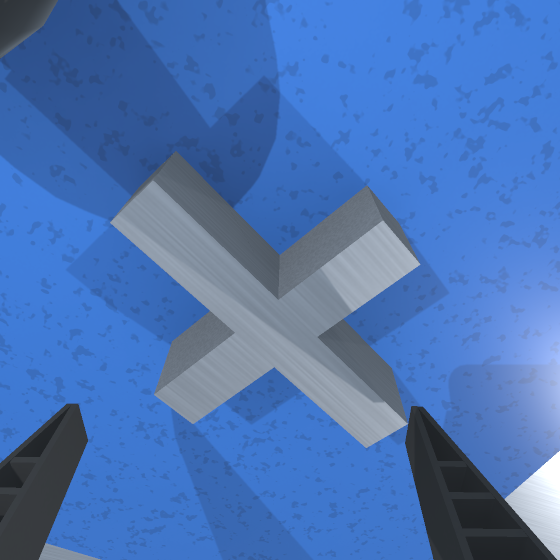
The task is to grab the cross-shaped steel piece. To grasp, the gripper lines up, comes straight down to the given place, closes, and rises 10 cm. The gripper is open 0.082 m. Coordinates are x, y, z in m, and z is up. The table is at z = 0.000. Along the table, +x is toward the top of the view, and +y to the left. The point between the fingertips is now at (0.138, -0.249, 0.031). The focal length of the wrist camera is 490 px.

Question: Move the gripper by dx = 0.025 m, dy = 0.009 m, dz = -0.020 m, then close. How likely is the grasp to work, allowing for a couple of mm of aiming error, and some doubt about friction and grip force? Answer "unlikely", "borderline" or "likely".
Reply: likely
